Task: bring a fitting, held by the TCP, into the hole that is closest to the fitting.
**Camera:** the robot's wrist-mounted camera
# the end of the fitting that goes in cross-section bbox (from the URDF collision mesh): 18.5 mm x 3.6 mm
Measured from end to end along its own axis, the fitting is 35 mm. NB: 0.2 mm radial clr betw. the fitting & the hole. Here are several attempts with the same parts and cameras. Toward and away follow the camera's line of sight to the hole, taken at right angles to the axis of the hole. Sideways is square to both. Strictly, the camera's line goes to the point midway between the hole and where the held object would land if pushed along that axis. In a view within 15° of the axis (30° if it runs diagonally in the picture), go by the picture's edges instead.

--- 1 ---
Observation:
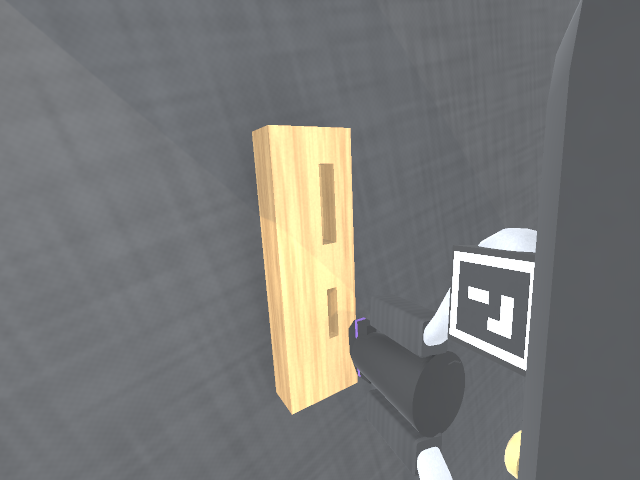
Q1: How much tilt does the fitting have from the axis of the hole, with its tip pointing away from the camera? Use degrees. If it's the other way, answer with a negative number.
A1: +3
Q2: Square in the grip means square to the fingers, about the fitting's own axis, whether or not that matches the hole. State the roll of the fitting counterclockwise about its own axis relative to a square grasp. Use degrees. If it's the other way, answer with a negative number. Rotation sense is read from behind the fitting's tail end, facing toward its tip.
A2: +6
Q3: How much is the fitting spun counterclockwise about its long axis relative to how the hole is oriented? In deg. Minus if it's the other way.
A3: -1
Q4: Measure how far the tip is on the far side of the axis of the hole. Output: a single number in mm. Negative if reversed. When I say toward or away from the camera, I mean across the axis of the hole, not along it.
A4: +4.2
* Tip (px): (351, 340)
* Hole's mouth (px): (332, 313)
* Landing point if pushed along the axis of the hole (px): (333, 328)
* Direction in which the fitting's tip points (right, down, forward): [-0.51, -0.08, 0.85]
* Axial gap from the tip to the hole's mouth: 10.3 mm

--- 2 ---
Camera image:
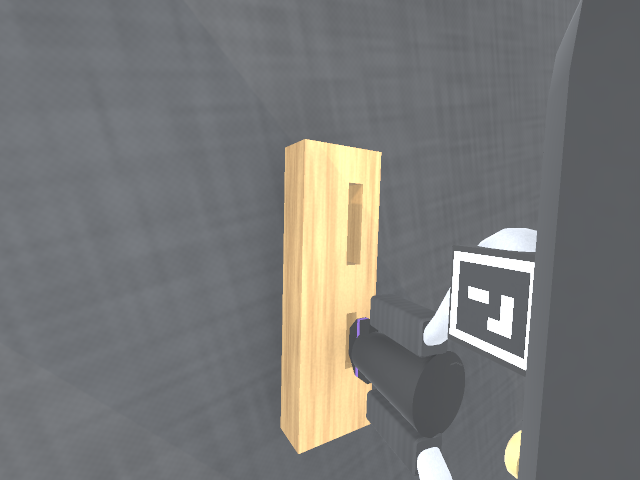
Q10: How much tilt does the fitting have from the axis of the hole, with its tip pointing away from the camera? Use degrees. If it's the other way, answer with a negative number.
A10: 0
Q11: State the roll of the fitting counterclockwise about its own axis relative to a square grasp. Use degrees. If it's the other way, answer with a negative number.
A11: 0
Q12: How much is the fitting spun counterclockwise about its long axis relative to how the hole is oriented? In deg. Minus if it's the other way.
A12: 0
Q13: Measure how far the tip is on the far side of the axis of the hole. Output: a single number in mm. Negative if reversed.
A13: 0.0
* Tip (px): (351, 340)
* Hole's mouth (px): (350, 340)
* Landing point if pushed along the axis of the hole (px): (350, 340)
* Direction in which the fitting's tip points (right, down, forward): [-0.51, -0.08, 0.85]
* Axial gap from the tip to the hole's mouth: 0.1 mm

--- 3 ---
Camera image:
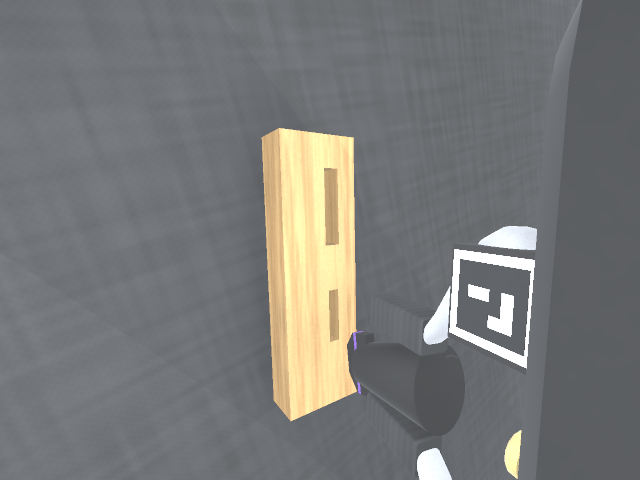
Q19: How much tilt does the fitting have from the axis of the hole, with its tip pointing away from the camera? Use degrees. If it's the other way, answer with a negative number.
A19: +6
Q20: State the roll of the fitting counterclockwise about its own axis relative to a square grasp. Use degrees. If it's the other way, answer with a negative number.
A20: 0
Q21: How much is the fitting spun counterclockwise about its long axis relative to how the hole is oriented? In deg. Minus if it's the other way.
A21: -3
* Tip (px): (350, 357)
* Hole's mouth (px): (334, 315)
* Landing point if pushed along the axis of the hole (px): (332, 346)
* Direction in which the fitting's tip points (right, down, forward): [-0.53, 0.12, 0.84]
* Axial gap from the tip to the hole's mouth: 10.3 mm

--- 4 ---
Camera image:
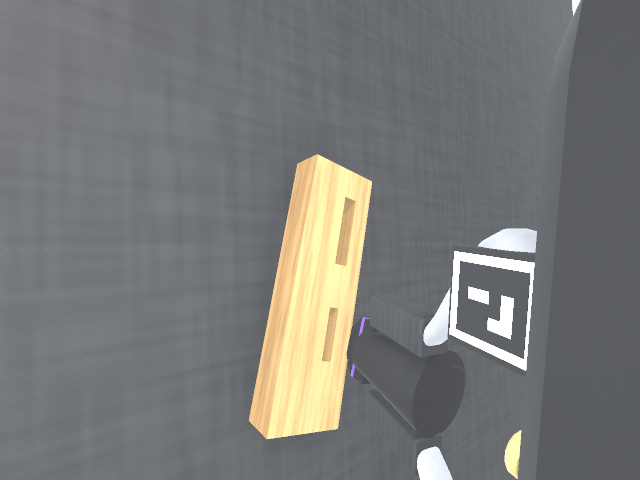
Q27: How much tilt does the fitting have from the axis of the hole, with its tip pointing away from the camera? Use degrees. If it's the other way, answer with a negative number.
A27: +2
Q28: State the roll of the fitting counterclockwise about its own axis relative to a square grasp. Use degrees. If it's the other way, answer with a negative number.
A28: -13
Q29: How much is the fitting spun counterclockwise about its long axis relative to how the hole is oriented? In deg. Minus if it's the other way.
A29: +2
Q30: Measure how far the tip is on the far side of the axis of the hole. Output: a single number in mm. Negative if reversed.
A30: 0.0
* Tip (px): (351, 340)
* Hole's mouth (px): (330, 334)
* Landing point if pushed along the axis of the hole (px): (330, 334)
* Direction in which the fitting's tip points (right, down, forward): [-0.51, -0.08, 0.85]
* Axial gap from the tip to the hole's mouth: 11.2 mm

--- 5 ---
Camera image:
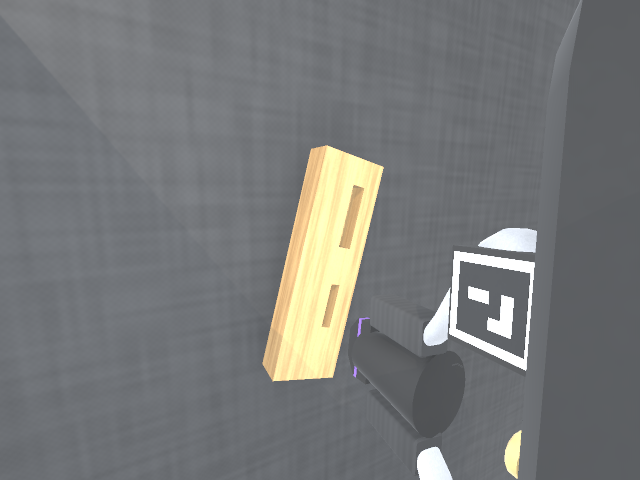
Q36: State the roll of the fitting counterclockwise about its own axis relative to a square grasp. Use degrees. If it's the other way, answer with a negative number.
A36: -5
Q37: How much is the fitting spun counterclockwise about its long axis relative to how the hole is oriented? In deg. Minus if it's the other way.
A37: +6
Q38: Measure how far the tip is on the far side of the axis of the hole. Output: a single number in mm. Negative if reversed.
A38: -6.2
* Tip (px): (351, 340)
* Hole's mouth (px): (330, 306)
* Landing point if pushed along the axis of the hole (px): (313, 310)
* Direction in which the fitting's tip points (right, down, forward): [-0.51, -0.08, 0.85]
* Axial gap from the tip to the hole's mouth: 28.4 mm

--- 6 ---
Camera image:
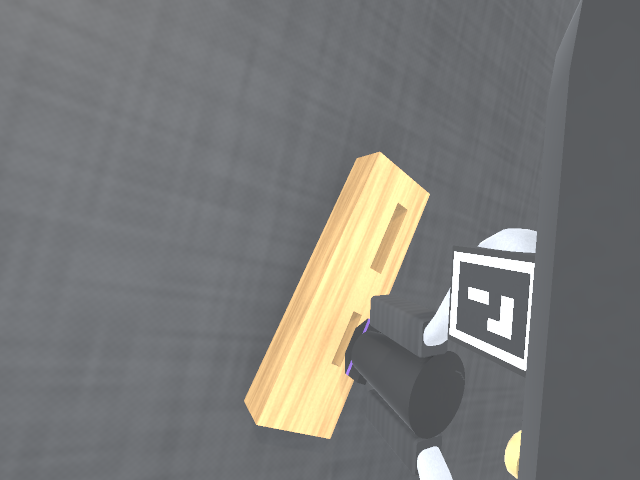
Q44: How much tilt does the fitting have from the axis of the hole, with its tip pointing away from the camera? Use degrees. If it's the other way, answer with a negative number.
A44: 0
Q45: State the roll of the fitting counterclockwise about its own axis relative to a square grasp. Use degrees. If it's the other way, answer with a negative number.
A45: -27
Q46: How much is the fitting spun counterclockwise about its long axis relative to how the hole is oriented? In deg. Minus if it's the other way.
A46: 0
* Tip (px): (351, 341)
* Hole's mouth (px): (346, 338)
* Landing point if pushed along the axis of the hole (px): (347, 338)
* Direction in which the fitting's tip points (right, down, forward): [-0.49, -0.06, 0.87]
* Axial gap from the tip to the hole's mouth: 3.0 mm

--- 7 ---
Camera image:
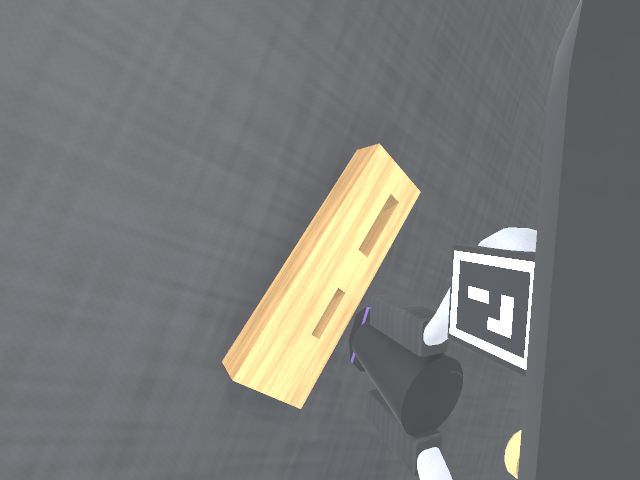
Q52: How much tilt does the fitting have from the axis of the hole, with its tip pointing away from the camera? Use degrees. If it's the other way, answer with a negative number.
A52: 0
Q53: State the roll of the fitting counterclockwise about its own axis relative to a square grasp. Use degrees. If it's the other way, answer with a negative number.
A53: -11
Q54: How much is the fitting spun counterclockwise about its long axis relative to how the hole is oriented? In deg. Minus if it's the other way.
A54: +24
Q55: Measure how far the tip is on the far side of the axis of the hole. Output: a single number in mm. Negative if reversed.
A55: +4.1
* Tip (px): (354, 326)
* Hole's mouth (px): (328, 313)
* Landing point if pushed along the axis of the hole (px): (336, 317)
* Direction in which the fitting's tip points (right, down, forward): [-0.43, -0.22, 0.88]
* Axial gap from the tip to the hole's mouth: 10.8 mm

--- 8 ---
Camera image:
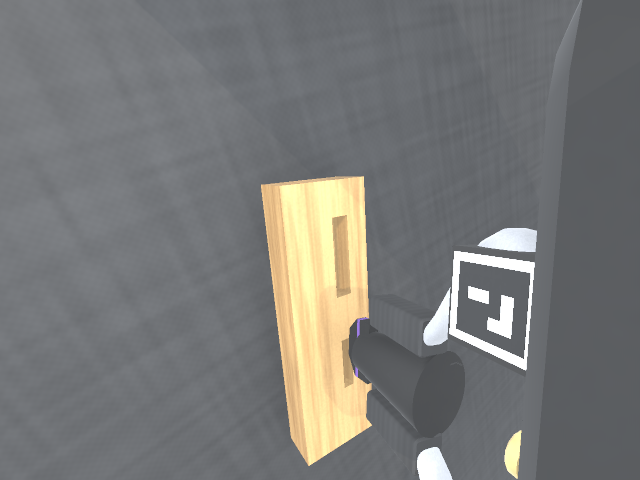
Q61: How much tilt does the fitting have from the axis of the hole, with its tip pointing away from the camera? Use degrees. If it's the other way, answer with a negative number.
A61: +5
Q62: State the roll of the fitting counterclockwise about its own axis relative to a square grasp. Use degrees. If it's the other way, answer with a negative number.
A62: 0
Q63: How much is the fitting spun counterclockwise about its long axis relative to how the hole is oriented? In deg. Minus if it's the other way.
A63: -10
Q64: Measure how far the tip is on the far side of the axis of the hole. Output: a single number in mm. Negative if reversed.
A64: -7.9
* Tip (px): (351, 340)
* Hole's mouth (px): (347, 362)
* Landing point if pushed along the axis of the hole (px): (346, 337)
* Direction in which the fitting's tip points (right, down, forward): [-0.51, -0.08, 0.85]
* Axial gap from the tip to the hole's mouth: 2.7 mm
